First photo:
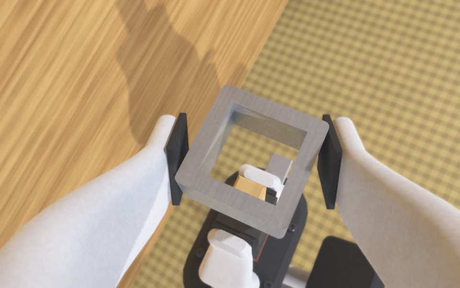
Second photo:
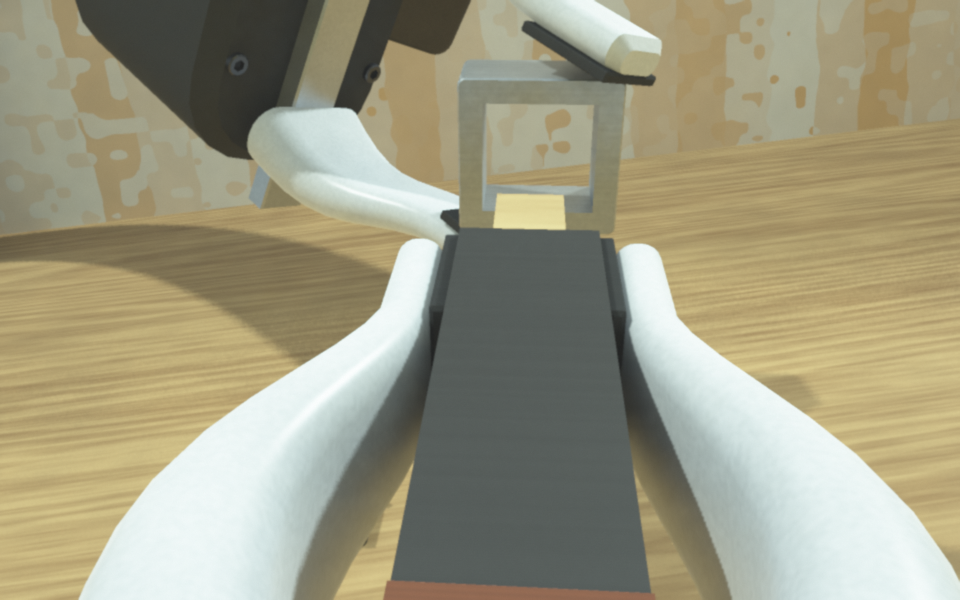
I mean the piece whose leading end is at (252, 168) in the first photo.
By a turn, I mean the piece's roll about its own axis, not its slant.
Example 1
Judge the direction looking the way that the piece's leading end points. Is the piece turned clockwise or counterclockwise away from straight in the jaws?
clockwise
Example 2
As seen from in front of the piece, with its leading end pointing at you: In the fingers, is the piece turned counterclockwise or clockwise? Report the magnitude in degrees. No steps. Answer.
counterclockwise, 23°
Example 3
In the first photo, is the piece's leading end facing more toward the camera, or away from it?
away
